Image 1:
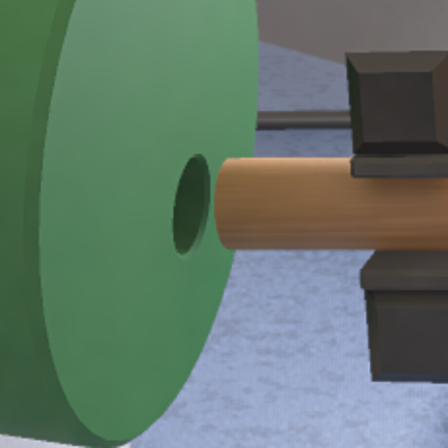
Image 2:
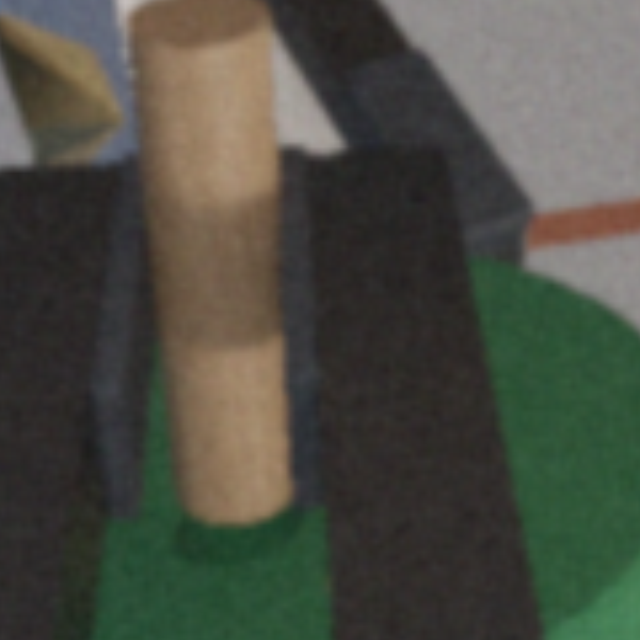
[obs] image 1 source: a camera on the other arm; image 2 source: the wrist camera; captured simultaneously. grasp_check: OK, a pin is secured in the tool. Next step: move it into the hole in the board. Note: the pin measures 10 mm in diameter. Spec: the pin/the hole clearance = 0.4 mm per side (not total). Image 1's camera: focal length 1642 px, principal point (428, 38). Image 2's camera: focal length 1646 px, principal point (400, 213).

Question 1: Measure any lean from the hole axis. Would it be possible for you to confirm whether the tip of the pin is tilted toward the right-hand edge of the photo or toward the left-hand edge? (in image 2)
It is tilted toward the left-hand edge.
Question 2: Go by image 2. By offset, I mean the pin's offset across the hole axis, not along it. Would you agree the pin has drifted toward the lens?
Yes
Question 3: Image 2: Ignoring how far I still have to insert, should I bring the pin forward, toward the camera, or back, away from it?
I should bring it back.
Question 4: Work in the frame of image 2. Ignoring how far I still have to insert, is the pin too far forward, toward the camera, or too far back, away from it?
It's too far forward.
